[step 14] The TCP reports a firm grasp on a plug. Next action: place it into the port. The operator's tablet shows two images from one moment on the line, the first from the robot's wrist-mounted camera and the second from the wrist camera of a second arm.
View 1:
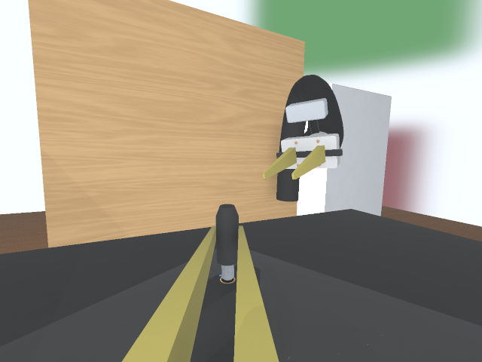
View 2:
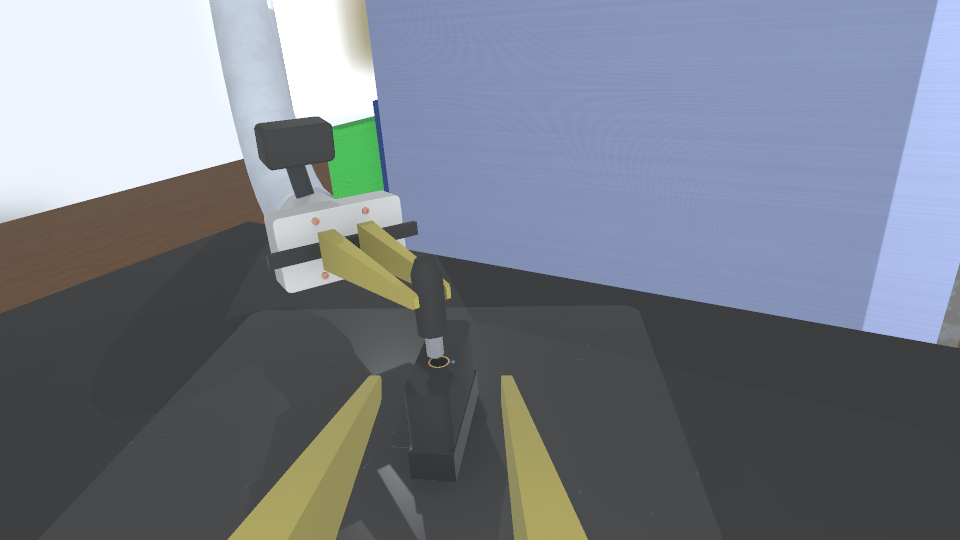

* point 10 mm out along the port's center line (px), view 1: (227, 266)
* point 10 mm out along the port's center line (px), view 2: (437, 345)
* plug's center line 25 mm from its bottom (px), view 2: (430, 311)
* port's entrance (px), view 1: (227, 279)
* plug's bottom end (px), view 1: (227, 278)

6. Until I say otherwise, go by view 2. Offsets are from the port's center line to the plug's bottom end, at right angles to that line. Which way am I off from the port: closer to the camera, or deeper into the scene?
Deeper into the scene.

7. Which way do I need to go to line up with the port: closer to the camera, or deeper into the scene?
Closer to the camera.
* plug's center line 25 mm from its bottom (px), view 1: (227, 245)

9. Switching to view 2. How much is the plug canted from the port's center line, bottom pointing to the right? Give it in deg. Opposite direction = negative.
0
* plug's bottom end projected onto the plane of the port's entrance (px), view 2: (436, 360)
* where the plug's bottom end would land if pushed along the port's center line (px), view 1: (227, 281)
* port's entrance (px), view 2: (439, 361)
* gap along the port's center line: 2 mm

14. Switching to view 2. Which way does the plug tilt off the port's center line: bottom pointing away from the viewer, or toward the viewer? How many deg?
toward, 3 degrees
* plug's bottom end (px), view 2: (435, 356)
